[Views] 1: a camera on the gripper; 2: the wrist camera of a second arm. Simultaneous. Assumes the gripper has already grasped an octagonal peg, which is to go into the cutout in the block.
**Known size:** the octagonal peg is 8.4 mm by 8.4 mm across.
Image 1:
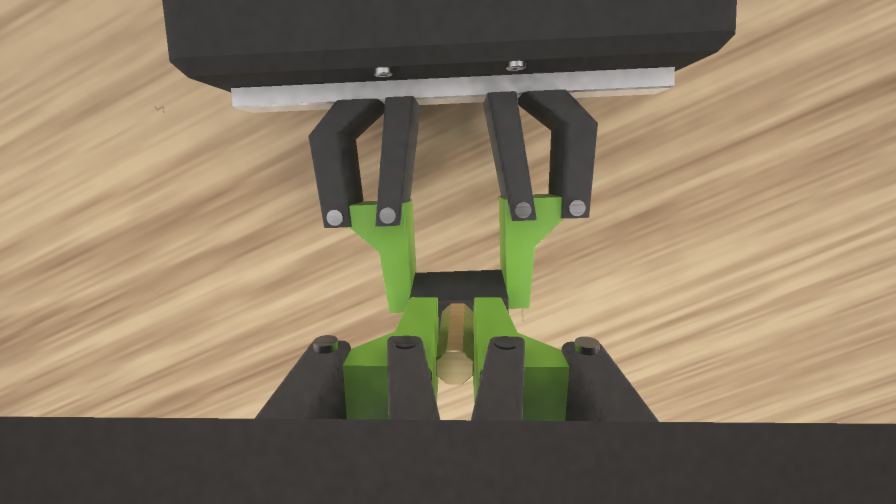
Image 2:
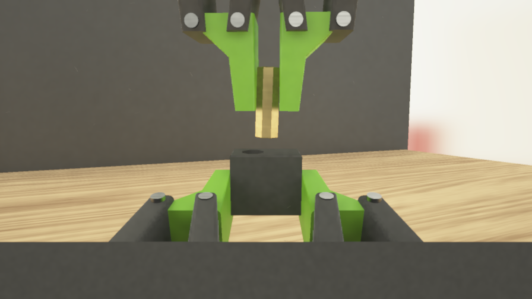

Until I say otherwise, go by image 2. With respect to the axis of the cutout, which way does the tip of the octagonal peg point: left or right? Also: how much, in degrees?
left, 2°

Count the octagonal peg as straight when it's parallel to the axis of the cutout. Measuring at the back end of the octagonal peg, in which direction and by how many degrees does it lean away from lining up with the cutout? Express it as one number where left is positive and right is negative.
-2°

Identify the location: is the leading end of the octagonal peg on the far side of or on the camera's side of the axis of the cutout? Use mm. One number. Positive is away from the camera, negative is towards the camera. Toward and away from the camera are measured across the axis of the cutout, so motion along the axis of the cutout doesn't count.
-6.5

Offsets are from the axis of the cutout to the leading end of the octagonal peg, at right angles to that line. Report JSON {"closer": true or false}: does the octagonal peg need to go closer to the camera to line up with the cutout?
{"closer": false}

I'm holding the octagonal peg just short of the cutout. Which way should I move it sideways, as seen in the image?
Left.

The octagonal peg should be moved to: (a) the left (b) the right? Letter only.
a

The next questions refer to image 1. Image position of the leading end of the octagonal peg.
(457, 317)

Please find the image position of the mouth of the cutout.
(478, 326)

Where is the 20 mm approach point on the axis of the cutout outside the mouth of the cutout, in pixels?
(481, 362)

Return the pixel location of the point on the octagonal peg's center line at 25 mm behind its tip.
(454, 366)

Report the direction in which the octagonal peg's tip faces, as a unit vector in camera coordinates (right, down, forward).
[0.05, -0.31, 0.95]

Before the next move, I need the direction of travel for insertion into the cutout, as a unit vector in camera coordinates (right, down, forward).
[0.02, -0.31, 0.95]

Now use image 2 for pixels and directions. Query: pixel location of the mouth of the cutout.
(252, 151)

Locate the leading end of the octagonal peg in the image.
(266, 136)

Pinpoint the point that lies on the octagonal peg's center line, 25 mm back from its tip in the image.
(268, 70)

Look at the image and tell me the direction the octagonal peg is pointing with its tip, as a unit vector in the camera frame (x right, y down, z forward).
[-0.03, 0.98, 0.18]

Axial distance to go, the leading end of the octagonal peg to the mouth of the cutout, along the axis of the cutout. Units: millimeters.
7.1 mm

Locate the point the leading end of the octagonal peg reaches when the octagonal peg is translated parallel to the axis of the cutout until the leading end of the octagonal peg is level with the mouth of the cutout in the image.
(266, 154)

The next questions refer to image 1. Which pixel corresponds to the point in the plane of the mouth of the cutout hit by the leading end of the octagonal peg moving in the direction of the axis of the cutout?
(457, 306)

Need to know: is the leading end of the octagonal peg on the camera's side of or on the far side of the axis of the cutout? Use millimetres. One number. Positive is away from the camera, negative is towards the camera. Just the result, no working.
-6.5

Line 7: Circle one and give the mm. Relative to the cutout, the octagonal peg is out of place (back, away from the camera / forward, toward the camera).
Forward, toward the camera, 6.5 mm

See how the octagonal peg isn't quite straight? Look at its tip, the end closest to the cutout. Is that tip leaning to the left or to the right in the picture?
Right
